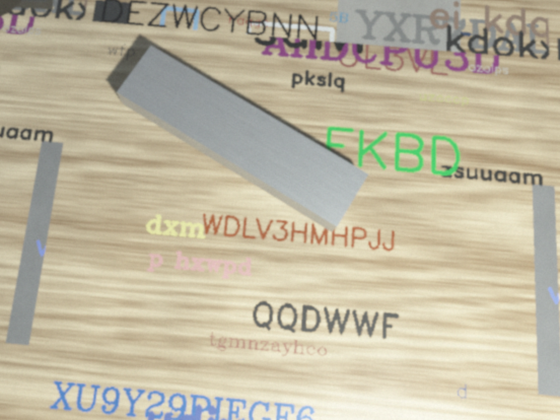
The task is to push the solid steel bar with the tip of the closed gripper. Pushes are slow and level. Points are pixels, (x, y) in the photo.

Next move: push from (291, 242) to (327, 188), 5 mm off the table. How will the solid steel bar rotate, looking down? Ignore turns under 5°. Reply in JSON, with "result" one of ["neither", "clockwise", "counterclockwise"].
{"result": "counterclockwise"}
